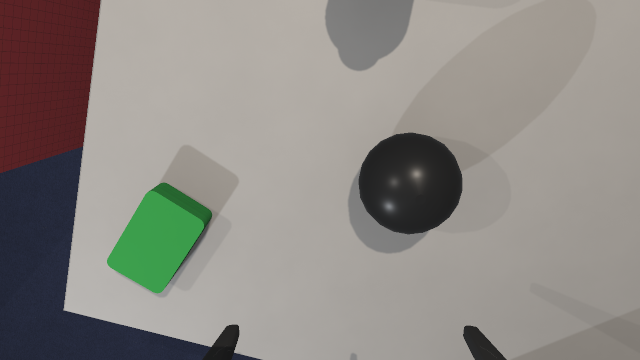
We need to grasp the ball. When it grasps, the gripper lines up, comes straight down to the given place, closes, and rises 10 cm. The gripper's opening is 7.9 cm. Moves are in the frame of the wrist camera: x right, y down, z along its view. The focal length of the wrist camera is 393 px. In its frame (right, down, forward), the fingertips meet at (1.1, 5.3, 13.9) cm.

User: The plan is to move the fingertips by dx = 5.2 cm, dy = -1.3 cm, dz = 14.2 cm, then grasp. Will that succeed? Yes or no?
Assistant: No

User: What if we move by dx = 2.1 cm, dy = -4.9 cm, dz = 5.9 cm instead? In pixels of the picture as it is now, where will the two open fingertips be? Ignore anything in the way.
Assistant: (304, 188) and (461, 187)

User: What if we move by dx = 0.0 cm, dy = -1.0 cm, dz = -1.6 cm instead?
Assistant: (228, 319) and (481, 320)

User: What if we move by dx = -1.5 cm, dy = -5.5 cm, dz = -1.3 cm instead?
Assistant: (182, 173) and (430, 173)

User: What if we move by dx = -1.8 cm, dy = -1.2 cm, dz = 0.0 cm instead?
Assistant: (187, 297) and (411, 298)
